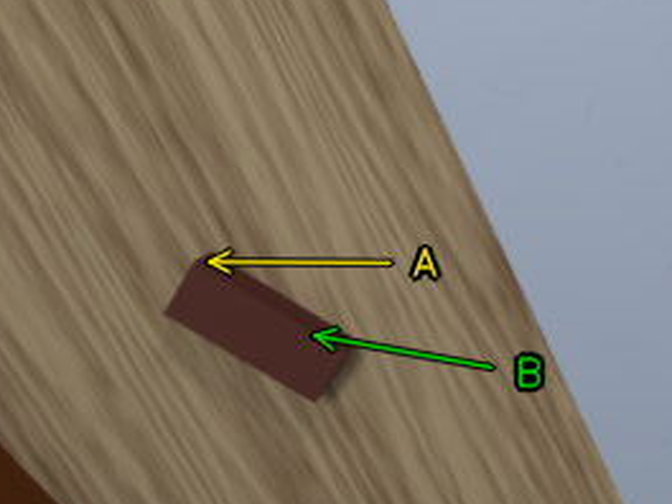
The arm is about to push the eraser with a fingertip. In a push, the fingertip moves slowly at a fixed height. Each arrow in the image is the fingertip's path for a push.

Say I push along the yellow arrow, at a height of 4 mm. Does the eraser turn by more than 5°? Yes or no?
Yes
